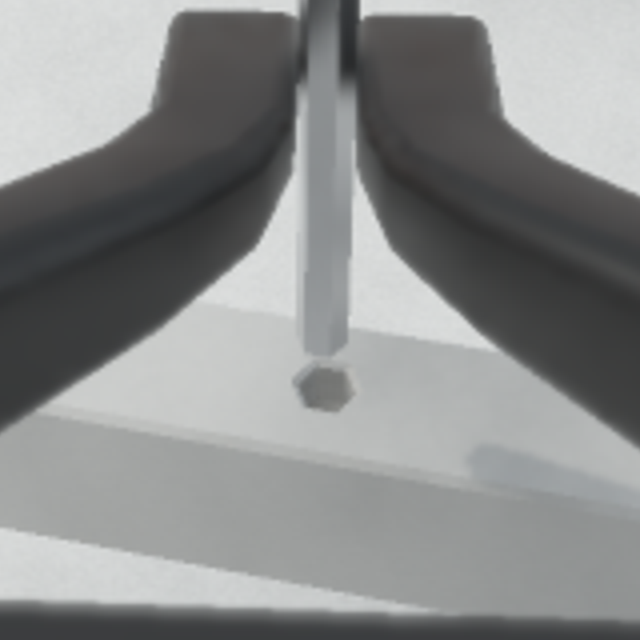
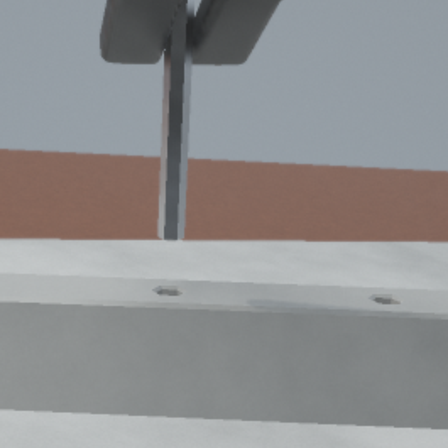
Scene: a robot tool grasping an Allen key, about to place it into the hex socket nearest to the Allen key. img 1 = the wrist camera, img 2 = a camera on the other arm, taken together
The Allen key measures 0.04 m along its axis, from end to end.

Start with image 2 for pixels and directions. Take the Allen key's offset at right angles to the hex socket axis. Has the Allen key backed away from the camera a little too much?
No
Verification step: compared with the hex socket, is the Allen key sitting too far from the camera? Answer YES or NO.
NO
